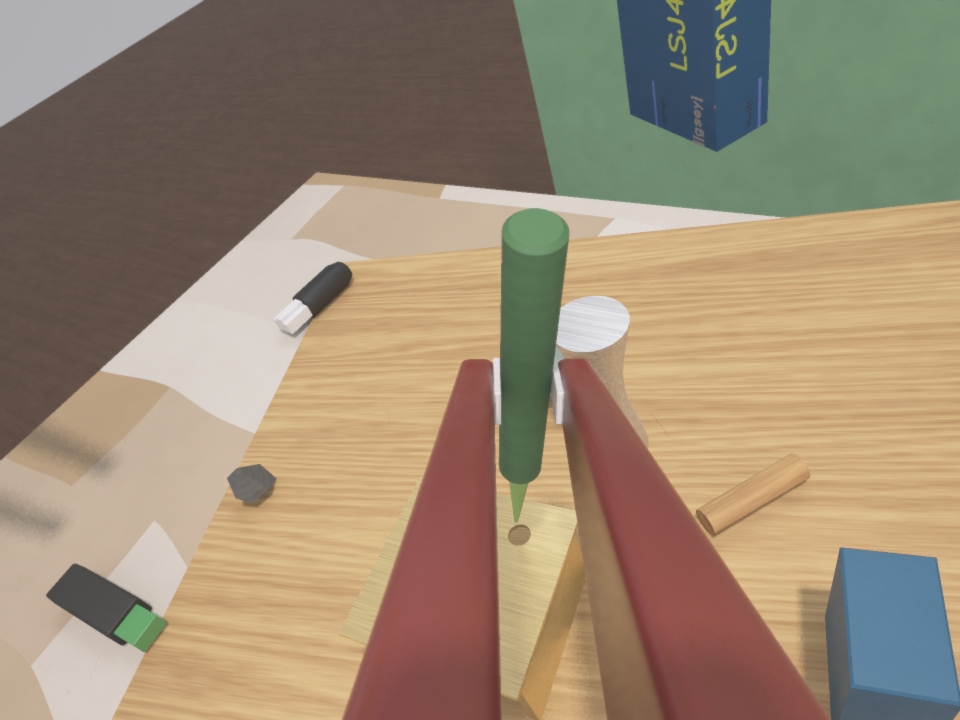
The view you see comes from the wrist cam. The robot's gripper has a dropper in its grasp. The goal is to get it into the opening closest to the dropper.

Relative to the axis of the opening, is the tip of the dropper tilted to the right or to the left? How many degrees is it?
11° left
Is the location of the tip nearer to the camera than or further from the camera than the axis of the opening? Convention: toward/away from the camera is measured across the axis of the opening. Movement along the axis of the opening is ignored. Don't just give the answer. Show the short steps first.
Tip at (516, 520), opening at (519, 534)
Gap along the axis ≈ 6.2 mm
Pushed straight in, it lands at (521, 531)
Its miss has a component of 2.2 px further from the camera
Scale that way ≈ 3.0 px/mm
Offset = 2.2 / 3.0 = 0.7 mm
Answer: further
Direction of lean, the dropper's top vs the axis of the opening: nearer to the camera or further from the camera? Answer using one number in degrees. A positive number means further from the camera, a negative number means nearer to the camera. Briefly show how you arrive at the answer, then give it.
Tip at (516, 520)
50 mm back along its center line: (522, 431)
If it were straight, that would be at (468, 412)
The difference has a component of 34.0 px nearer to the camera
At about 3.27 px/mm, that's 34.0 / 3.27 = 10.4 mm
Its top leans asin(10.4 / 50) = 12° that way, so its tip points further from the camera
Answer: -12
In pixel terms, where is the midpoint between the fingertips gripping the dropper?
(524, 372)
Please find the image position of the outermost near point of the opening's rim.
(523, 544)
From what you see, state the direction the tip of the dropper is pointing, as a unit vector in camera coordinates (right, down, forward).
[0.02, 0.60, 0.80]
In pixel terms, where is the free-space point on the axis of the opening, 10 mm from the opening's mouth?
(511, 517)
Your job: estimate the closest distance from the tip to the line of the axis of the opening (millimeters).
1.1
